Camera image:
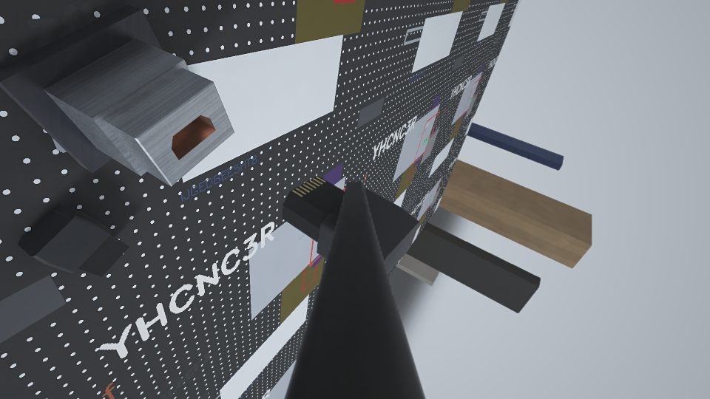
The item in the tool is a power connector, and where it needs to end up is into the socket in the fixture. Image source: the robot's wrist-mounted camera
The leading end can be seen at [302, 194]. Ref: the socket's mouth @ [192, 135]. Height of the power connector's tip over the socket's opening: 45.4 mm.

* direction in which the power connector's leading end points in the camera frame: [-0.80, -0.47, 0.37]
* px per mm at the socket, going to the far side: 2.4
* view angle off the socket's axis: 44°
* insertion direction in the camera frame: [-0.84, -0.43, 0.33]
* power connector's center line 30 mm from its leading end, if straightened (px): [393, 242]
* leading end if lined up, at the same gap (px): [301, 193]
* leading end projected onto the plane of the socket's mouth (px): [194, 136]

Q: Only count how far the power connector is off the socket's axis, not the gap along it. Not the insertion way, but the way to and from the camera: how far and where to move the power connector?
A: 1 mm closer to the camera

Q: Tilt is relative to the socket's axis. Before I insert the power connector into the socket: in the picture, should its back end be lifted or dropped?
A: Lifted

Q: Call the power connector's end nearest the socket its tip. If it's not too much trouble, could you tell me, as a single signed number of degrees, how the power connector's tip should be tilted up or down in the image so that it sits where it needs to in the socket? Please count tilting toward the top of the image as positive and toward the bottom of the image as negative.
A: -3°

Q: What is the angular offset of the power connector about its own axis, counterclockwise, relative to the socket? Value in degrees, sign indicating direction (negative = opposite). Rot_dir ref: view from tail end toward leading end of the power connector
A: -20

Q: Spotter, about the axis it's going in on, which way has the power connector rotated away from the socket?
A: Clockwise
